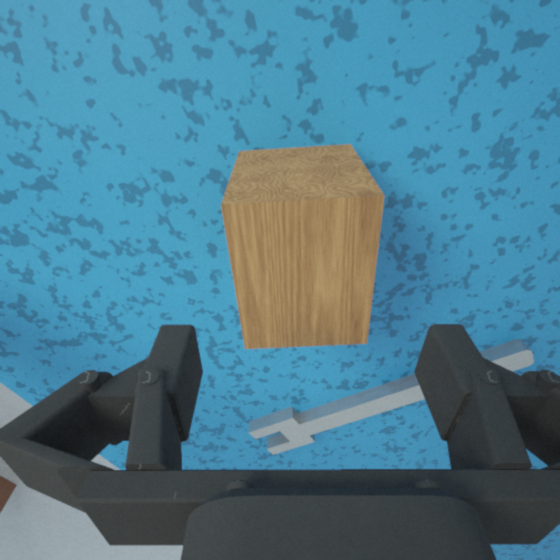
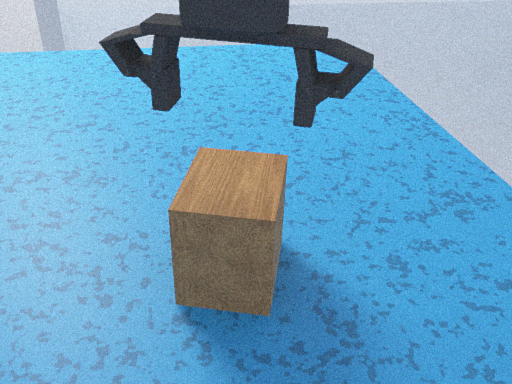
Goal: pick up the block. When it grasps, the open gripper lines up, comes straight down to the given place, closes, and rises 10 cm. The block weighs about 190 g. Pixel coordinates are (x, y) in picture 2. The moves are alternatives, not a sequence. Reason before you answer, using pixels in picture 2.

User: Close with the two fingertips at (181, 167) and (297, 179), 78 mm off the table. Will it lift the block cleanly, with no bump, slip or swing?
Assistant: Way in: clear.
Between the pads: nothing. They close 6 mm short of it.
Answer: No.

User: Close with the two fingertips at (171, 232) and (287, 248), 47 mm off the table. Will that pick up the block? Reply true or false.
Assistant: Way in: clear.
The fingers overlap it by 26 mm from their tips.
Width at the pads: 60 mm
Once gripped, the pads press on it head-on.
Weight: about 190 g
Center of mass: (233, 227), 26 mm horizontally from the middle of where it's gripped
The pads can hold that.
Answer: true

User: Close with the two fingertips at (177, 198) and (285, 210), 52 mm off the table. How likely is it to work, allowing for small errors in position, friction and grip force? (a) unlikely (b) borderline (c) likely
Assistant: Way in: clear.
The fingers overlap it by 21 mm from their tips.
Width at the pads: 59 mm
Once gripped, the pads press on it head-on.
Weight: about 190 g
Center of mass: (233, 227), 3 mm horizontally from the middle of where it's gripped
The pads can hold that.
Answer: c

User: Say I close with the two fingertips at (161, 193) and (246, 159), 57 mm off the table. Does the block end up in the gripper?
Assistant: Way in: clear.
The fingers overlap it by 15 mm from their tips.
They meet a corner or a slope.
That's too steep for friction to hold.
Answer: No.

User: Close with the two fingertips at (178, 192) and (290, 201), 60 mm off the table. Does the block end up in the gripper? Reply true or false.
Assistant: Way in: clear.
The fingers overlap it by 13 mm from their tips.
Width at the pads: 59 mm
Once gripped, the pads press on it head-on.
Weight: about 190 g
Center of mass: (233, 227), 1 mm horizontally from the middle of where it's gripped
The pads can hold that.
Answer: true

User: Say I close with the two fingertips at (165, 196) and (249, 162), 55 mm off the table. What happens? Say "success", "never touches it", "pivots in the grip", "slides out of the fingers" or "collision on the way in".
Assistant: Way in: clear.
The fingers overlap it by 18 mm from their tips.
They meet a corner or a slope.
That's too steep for friction to hold.
Answer: slides out of the fingers

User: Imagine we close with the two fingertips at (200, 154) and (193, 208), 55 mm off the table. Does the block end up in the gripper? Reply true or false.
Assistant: Way in: a finger hits the block at (209, 194).
Answer: false

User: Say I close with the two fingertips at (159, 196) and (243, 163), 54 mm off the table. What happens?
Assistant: Way in: clear.
The fingers overlap it by 19 mm from their tips.
They meet a corner or a slope.
That's too steep for friction to hold.
Answer: It slips out as the fingers close.
